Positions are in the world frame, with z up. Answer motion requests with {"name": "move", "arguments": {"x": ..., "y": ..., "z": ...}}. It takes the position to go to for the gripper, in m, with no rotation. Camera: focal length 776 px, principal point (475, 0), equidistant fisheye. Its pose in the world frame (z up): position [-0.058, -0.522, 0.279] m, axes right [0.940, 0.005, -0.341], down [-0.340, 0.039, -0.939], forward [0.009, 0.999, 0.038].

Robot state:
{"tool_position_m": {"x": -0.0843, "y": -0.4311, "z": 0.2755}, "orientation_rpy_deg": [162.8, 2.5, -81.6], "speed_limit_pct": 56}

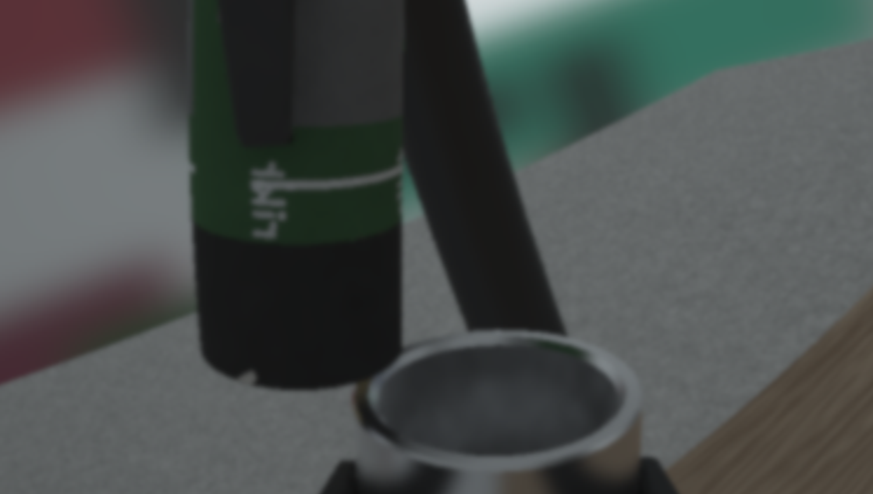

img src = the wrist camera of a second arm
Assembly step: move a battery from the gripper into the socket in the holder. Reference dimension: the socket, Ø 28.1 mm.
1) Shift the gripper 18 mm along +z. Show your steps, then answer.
Now at {"x": -0.0843, "y": -0.4311, "z": 0.2755}
Move by {"x": 0.0000, "y": 0.0000, "z": 0.0180}
x: -0.0843 + 0.0000 = -0.0843
y: -0.4311 + 0.0000 = -0.4311
z: 0.2755 + 0.0180 = 0.2935
=> {"name": "move", "arguments": {"x": -0.0843, "y": -0.4311, "z": 0.2935}}
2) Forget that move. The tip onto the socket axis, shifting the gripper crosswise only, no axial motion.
{"name": "move", "arguments": {"x": -0.0611, "y": -0.4385, "z": 0.2671}}
